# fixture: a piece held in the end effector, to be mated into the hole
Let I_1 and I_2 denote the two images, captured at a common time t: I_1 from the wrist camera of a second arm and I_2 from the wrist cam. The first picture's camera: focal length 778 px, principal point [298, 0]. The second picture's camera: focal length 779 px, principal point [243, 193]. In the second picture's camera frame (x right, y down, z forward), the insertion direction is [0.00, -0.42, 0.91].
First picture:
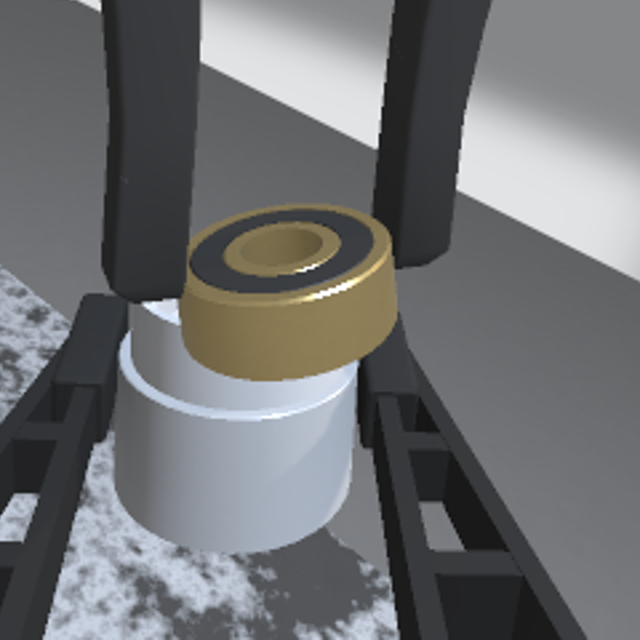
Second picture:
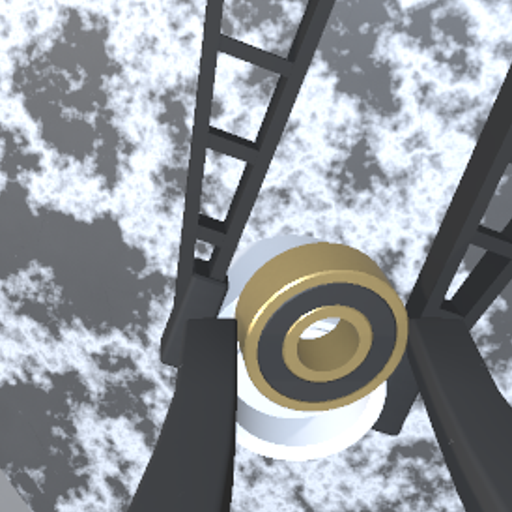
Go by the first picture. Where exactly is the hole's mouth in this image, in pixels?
[243, 282]

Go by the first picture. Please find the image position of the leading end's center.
[289, 314]

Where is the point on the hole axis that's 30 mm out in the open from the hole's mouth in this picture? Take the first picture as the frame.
[255, 59]

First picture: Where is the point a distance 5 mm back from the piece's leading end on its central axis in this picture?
[284, 271]

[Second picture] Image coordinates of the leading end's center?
[313, 313]

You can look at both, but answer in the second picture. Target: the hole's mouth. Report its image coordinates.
[298, 393]

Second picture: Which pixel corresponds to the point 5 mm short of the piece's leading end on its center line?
[322, 332]

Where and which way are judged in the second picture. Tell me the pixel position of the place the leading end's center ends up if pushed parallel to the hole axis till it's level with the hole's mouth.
[311, 297]

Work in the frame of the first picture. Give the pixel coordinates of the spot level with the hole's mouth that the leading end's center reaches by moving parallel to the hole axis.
[287, 351]

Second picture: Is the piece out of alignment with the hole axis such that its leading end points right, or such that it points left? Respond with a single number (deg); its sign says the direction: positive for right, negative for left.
-10

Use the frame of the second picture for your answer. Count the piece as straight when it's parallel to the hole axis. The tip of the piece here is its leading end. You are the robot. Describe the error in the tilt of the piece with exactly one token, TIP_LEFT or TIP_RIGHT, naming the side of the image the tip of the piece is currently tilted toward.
TIP_LEFT

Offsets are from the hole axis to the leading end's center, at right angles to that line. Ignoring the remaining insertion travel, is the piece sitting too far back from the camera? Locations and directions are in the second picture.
No.

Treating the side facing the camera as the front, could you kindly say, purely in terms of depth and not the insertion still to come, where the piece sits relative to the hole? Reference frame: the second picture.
In front of it

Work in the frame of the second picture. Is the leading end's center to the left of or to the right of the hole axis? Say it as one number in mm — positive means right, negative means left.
+3.8

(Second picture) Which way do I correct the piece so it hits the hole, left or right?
left
